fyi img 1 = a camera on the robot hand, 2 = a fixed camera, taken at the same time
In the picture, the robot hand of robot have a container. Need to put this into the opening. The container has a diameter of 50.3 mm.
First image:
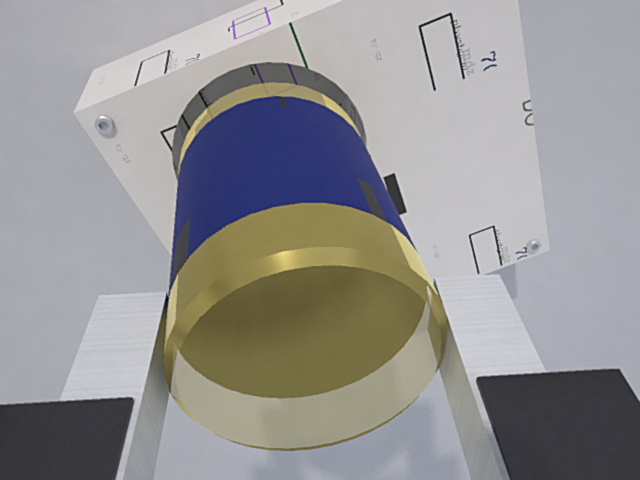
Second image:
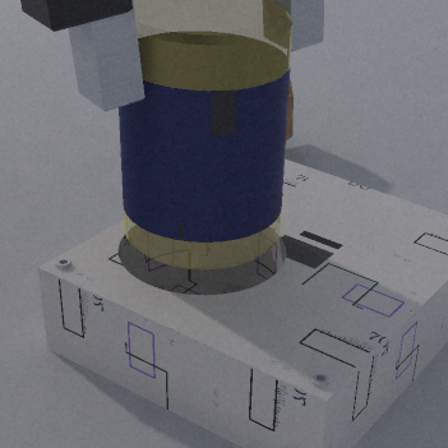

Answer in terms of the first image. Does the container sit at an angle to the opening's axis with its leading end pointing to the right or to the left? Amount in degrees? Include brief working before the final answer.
Leading end at (273, 168)
50 mm back along its center line: (296, 286)
If it were straight, that would be at (295, 286)
The difference has a component of 1.0 px to the right
At about 4.88 px/mm, that's 1.0 / 4.88 = 0.2 mm
Its rear end leans asin(0.2 / 50) = 0° that way
=> 0°
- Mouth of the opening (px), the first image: (271, 158)
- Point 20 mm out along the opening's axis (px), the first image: (278, 195)
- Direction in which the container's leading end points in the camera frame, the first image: [-0.16, -0.58, 0.80]
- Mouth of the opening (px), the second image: (203, 248)
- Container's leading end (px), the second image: (202, 232)
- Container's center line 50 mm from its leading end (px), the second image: (204, 85)
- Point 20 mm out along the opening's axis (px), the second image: (203, 194)
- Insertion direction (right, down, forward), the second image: [-0.07, 0.82, 0.56]
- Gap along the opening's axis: 6.3 mm
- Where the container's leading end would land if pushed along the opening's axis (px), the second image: (202, 248)
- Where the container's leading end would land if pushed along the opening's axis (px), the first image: (271, 157)
